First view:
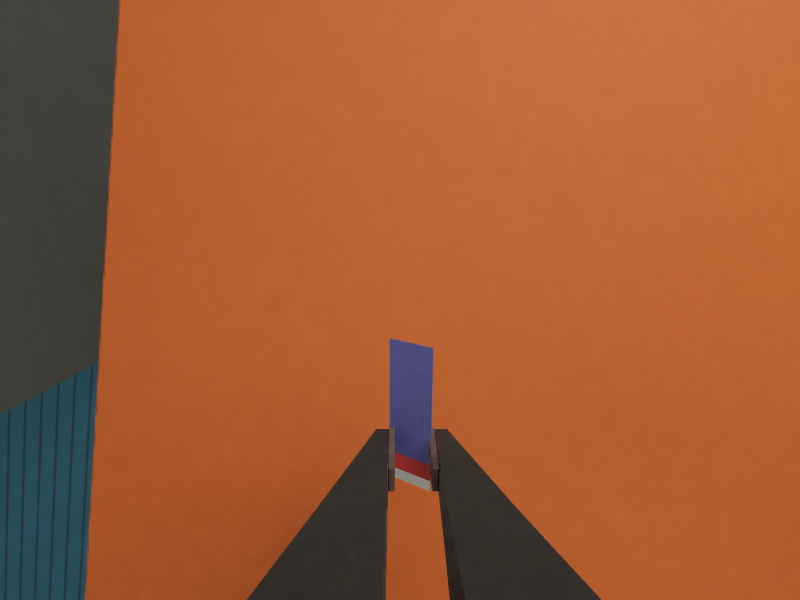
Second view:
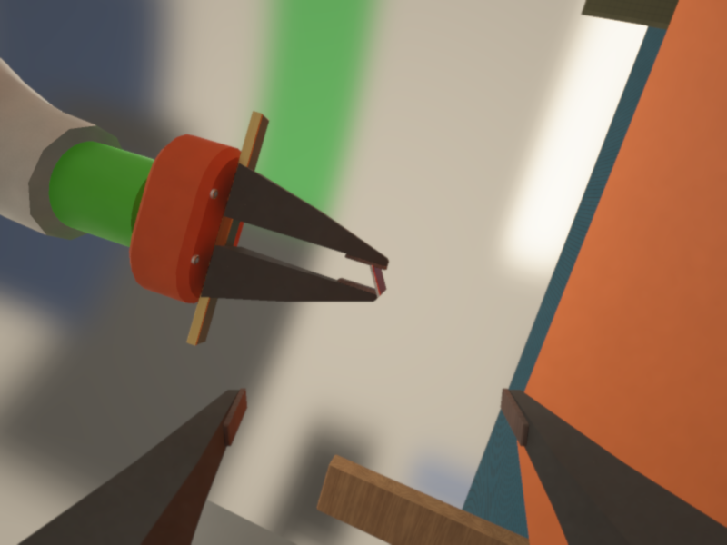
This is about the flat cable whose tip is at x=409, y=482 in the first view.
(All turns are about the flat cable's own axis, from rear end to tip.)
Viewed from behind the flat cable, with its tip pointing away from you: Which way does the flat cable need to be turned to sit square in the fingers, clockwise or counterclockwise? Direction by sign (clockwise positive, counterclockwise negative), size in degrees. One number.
-32

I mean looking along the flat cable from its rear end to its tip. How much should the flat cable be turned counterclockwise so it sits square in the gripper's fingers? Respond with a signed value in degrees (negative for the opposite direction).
32

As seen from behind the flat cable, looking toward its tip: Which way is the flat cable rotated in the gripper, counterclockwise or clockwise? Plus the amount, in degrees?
clockwise, 32°
